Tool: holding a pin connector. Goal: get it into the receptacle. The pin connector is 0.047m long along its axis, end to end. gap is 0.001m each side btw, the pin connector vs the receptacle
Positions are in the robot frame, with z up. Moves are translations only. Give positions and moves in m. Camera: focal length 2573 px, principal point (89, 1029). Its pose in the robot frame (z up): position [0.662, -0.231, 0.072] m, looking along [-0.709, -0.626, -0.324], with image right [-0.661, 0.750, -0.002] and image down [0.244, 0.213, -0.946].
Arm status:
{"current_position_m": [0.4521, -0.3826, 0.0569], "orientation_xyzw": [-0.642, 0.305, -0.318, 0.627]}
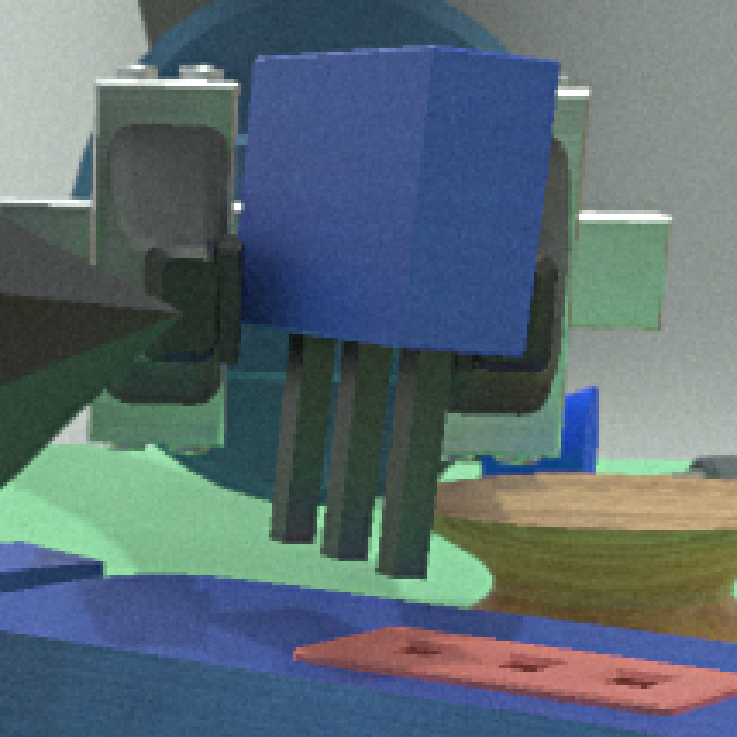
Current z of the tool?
0.0569
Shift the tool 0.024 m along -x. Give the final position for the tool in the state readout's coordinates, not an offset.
[0.4281, -0.3826, 0.0569]
